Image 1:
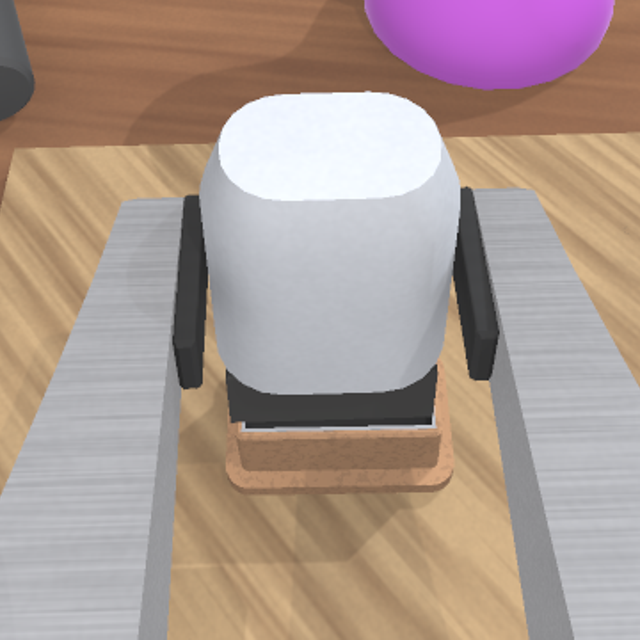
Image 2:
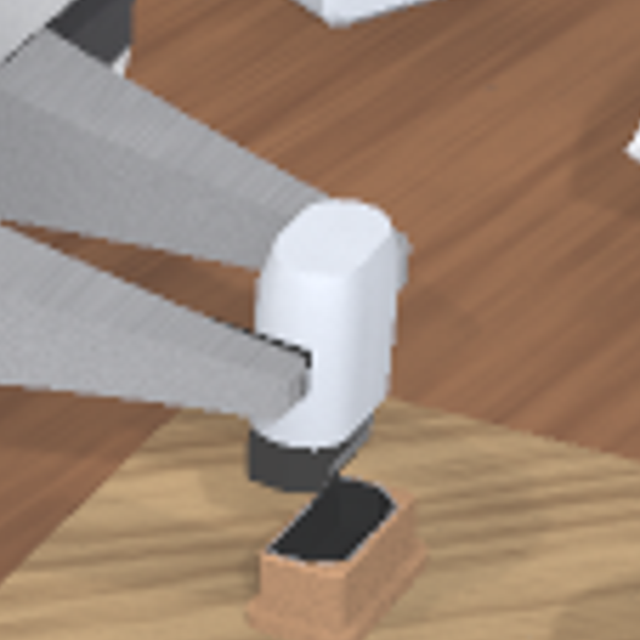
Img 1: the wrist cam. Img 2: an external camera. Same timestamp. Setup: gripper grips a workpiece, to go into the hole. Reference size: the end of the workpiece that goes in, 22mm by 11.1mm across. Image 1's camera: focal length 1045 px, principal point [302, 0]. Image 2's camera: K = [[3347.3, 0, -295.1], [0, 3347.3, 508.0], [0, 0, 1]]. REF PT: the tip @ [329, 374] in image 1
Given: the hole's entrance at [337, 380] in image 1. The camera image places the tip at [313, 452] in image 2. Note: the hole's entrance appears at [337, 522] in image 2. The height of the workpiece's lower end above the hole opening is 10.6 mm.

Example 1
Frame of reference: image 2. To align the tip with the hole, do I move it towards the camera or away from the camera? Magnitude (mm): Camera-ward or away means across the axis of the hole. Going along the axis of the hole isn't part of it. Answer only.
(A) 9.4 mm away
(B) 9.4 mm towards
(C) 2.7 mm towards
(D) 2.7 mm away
C
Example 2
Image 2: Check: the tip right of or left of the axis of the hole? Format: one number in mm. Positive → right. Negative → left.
-3.3
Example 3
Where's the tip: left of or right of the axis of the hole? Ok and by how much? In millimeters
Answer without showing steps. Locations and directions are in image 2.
3.3 mm left
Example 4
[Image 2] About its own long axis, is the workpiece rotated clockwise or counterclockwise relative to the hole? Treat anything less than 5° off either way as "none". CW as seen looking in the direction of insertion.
none
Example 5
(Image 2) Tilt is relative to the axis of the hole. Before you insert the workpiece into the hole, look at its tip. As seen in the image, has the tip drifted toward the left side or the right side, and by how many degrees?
The left side, 4.7 degrees
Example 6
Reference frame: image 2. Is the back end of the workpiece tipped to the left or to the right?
right
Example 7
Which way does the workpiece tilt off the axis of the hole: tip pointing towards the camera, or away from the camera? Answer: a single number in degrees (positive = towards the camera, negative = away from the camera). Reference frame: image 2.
-3.9
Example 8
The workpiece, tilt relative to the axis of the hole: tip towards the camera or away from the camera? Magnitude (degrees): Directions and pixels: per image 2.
3.9° away
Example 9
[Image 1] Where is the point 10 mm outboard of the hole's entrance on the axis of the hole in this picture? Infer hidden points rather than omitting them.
[335, 342]
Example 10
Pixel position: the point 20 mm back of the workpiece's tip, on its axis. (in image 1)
[329, 265]
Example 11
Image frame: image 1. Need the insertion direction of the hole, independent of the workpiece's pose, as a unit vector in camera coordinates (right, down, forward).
[0.04, 0.71, 0.71]
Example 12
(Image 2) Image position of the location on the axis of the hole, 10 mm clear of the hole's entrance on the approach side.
[336, 466]
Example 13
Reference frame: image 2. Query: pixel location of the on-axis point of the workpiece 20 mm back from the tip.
[323, 341]
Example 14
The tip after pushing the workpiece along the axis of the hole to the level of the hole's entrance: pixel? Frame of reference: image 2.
[314, 512]
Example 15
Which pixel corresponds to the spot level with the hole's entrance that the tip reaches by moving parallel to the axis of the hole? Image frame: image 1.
[331, 414]
